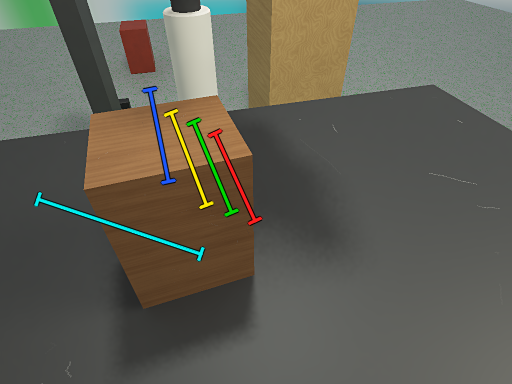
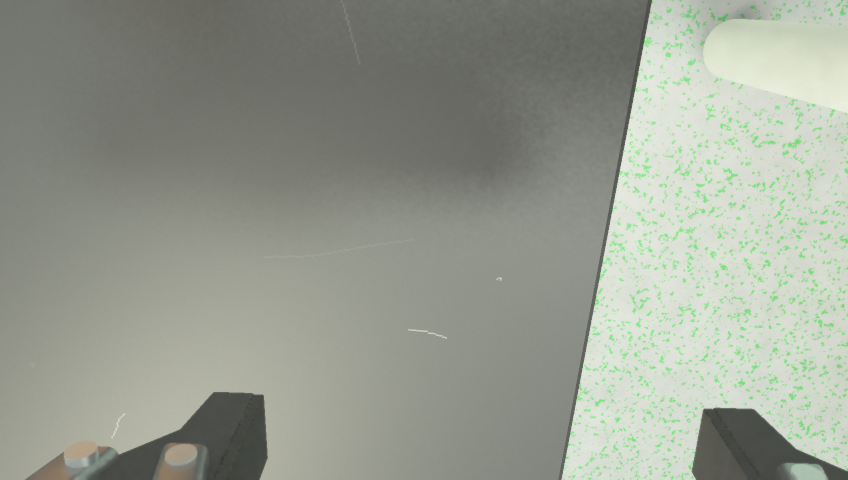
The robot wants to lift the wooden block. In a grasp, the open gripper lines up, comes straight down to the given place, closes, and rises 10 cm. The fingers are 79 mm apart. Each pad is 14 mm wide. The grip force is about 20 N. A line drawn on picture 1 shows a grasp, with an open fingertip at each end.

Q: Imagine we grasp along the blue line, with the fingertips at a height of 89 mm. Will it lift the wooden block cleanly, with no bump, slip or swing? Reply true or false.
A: false
